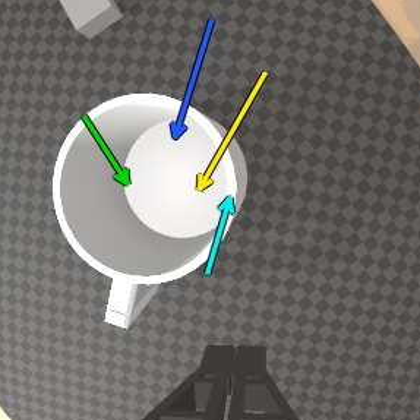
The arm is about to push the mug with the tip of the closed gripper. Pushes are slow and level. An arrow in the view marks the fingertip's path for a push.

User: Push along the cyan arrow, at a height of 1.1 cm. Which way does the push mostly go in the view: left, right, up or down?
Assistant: up

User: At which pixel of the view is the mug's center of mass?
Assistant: (164, 193)

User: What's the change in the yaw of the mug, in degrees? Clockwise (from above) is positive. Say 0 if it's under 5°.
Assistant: -18
